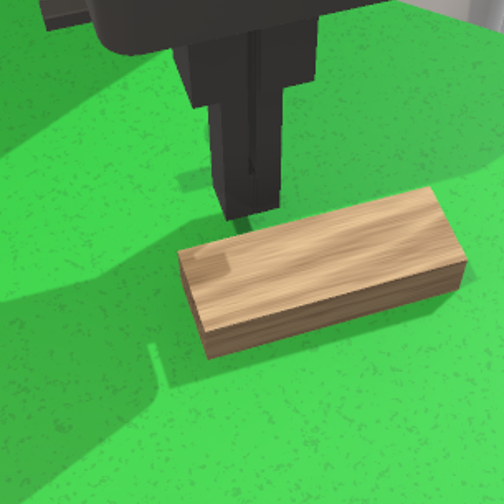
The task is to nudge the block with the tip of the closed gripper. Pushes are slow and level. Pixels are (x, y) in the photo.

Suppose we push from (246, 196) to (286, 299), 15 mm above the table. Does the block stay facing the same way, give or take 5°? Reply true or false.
false
